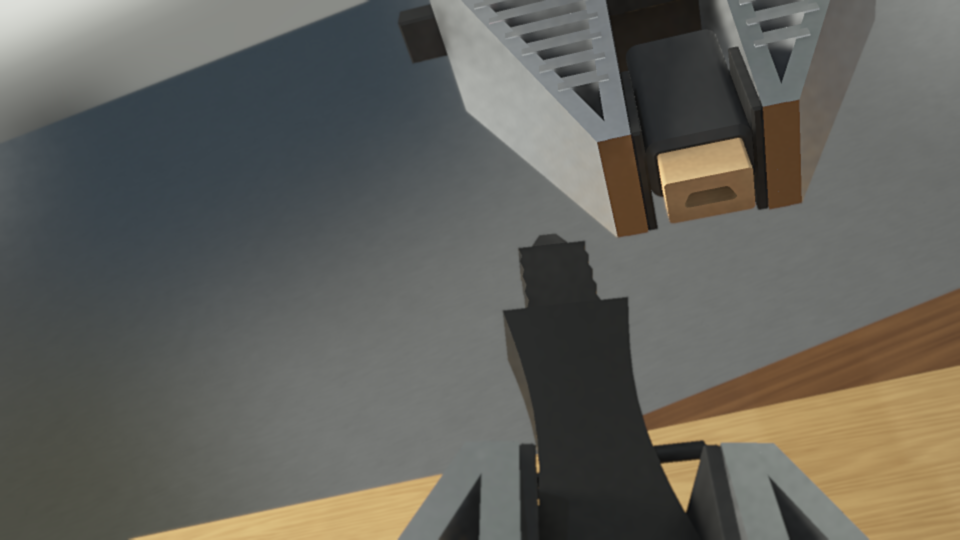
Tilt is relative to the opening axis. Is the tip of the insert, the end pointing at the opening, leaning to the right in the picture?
No
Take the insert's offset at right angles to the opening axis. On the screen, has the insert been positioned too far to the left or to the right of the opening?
It has been positioned too far to the left.
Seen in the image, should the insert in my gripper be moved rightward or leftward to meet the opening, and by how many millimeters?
Rightward, 22.3 mm
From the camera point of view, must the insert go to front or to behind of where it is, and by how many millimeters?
To front, 2.0 mm
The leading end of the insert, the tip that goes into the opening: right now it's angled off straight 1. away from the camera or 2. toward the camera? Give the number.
1
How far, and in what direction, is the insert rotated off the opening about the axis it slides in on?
9.9 degrees clockwise
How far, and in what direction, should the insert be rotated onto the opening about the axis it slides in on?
9.9 degrees counterclockwise
